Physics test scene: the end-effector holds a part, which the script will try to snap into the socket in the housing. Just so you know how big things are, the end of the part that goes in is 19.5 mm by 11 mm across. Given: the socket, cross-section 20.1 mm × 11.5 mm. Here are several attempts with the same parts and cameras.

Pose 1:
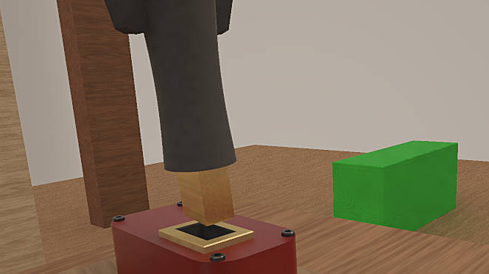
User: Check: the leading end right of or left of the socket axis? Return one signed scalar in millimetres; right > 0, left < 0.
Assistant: 1.7

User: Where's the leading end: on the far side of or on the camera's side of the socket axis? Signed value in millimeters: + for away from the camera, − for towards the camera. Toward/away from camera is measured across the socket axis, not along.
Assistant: 0.6

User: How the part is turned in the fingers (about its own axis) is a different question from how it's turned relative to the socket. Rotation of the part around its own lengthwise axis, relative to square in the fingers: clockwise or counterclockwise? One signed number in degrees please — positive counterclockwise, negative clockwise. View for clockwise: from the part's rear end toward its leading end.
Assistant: -9

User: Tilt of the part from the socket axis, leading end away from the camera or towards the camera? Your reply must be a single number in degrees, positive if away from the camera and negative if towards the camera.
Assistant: 2
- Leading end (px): (208, 216)

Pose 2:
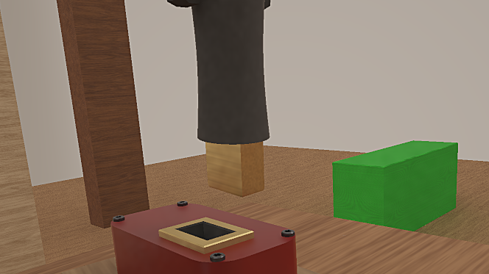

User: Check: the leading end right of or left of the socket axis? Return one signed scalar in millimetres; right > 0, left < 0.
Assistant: 12.5

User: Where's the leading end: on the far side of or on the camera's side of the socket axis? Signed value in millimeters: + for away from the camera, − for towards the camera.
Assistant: 8.0

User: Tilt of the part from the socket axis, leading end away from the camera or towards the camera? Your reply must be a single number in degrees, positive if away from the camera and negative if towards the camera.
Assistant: 5
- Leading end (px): (235, 188)

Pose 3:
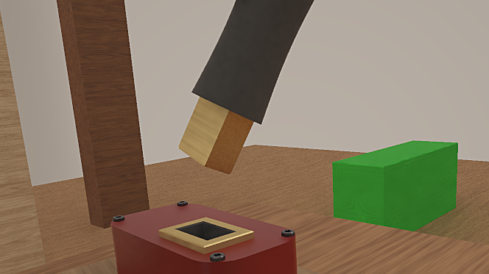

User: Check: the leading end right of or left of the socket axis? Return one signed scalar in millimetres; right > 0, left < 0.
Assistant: 1.6

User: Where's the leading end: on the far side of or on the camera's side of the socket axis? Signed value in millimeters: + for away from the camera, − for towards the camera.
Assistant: -2.5

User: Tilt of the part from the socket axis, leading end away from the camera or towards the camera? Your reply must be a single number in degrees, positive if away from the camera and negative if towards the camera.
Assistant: 0
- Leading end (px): (203, 161)

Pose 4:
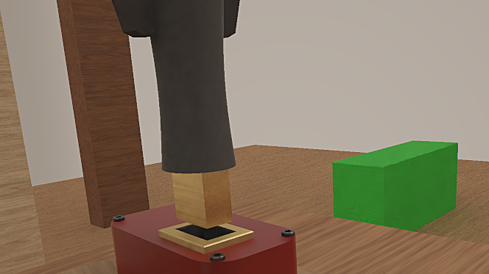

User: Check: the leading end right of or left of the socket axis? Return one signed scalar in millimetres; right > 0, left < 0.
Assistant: 0.0

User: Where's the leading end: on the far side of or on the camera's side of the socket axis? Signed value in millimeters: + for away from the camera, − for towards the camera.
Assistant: 0.0

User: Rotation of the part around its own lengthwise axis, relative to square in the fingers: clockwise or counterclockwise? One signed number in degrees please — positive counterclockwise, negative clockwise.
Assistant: 0

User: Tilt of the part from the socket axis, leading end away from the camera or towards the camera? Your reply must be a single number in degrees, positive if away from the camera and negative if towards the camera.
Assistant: 0
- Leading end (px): (204, 220)
